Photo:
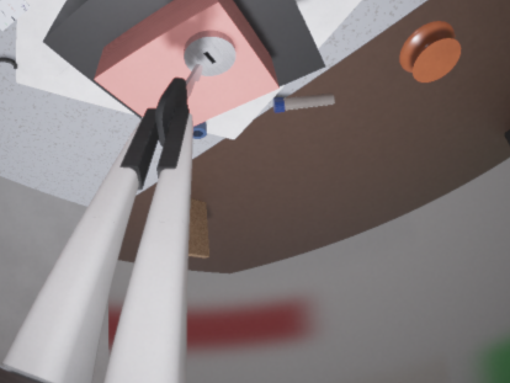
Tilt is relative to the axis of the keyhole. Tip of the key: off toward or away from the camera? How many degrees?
Away, 10°
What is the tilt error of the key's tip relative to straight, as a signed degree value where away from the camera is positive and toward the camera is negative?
+10°
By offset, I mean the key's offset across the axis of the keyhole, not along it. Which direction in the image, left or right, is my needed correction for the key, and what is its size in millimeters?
Right, 5.0 mm
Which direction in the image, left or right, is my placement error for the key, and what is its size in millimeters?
Left, 5.0 mm
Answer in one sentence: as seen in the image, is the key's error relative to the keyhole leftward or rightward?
Its error is leftward.
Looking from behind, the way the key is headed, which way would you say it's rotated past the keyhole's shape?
Clockwise.
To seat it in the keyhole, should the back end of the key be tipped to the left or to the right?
right
